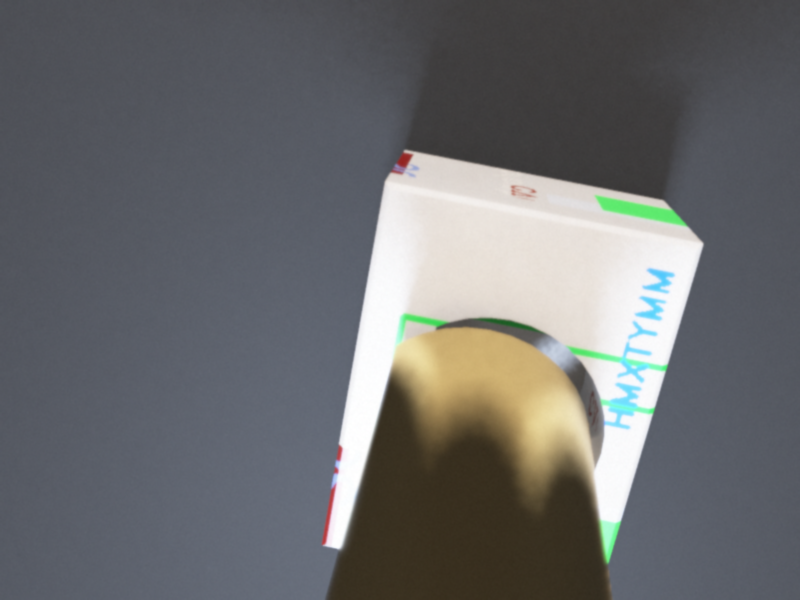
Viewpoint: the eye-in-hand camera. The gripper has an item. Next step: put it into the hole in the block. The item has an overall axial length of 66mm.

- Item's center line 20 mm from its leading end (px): (457, 522)
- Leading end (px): (466, 436)
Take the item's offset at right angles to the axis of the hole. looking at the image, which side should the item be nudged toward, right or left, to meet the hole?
right
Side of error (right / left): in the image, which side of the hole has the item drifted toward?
Left
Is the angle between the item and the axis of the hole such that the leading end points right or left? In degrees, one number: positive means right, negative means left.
+1.4
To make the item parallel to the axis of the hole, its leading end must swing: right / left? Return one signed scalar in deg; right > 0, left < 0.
-1.4
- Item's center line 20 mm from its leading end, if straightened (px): (462, 508)
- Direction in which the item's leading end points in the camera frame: [0.12, -0.40, 0.91]
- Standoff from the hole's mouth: 3.2 mm
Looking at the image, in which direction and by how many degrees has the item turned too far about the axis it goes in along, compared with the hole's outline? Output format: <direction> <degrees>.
counterclockwise 10.8
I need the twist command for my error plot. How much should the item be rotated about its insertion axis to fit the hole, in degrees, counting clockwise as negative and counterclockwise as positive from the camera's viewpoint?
-10.8°
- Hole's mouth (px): (484, 429)
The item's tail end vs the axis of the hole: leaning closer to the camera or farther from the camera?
Farther
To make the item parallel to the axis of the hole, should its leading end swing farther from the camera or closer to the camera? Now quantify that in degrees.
5.9° farther
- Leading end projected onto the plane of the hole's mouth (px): (466, 426)
